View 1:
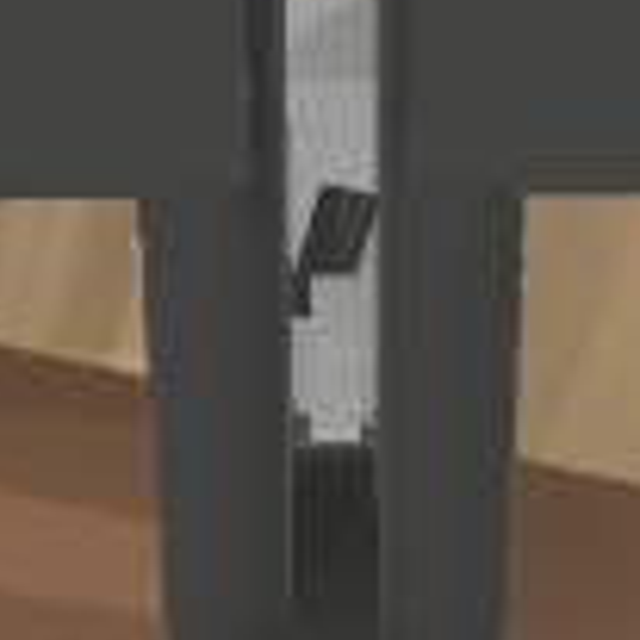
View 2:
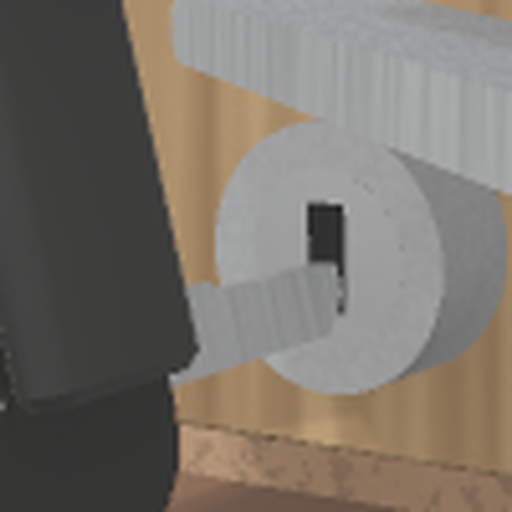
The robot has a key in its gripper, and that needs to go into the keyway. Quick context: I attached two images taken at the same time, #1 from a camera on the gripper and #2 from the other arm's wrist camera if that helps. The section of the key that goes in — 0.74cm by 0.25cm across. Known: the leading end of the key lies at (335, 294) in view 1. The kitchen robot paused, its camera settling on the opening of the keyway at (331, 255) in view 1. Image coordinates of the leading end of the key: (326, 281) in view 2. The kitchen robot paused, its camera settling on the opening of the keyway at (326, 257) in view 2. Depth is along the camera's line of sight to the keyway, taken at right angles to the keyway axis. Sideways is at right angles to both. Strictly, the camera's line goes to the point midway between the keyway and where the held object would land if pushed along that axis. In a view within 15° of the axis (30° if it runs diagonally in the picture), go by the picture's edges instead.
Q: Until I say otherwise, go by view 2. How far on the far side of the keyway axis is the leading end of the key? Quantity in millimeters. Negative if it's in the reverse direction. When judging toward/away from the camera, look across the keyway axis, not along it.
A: -0.1
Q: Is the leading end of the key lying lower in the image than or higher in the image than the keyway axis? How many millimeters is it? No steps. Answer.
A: lower, 1.7 mm
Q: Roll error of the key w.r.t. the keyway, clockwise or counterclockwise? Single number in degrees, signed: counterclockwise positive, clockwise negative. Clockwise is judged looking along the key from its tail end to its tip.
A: 16
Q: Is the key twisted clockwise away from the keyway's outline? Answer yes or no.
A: No
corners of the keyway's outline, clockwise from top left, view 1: (321, 181), (382, 195), (340, 326), (281, 312)
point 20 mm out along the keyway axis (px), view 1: (332, 489)
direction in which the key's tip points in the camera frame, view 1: [-0.01, -0.70, 0.72]
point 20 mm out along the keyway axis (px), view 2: (179, 301)
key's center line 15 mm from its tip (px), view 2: (216, 315)
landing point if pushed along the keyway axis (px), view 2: (333, 279)
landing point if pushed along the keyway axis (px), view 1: (335, 282)
